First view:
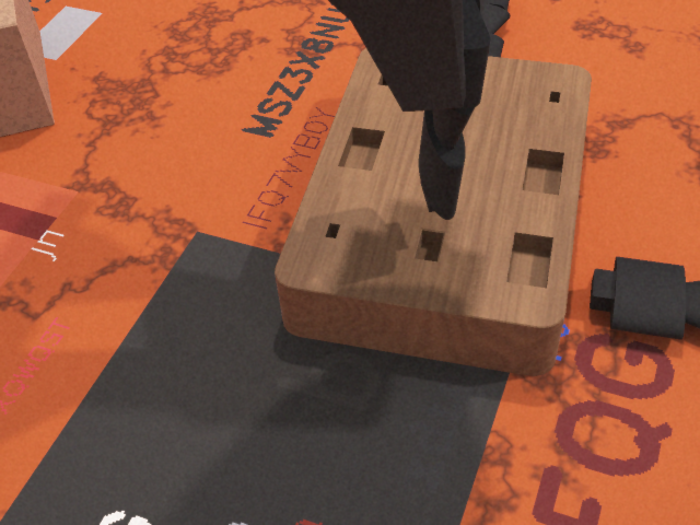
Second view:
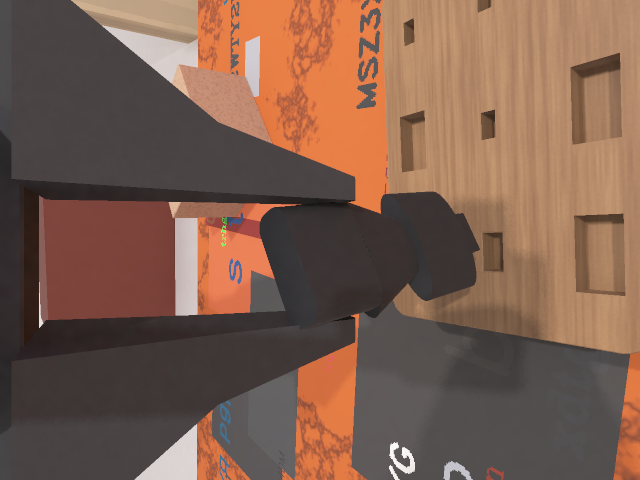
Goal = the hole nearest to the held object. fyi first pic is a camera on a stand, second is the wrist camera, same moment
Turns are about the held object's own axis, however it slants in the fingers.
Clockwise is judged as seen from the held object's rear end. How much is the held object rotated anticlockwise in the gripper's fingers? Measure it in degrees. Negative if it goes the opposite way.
24
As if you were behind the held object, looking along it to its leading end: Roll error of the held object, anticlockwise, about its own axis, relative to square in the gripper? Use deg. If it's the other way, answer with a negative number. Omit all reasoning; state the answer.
24
